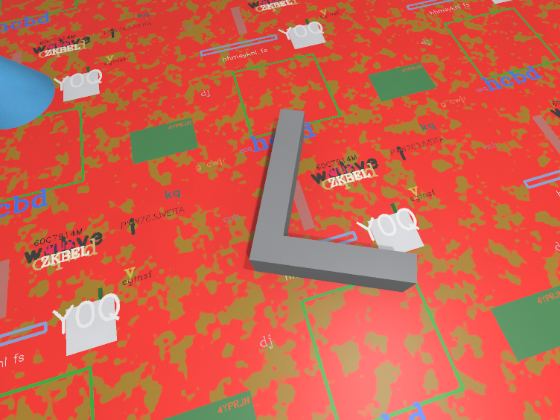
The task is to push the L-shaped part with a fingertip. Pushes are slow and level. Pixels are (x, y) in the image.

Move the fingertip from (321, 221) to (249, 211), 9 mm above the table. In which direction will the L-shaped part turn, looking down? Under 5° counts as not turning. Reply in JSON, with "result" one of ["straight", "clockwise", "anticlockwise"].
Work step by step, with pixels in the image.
In the image, it goes mostly left.
The center of mass is at (305, 217).
The push's line passes through the center of mass.
Pushing left, through the center of mass, slides it with almost no turn.
Answer: {"result": "straight"}
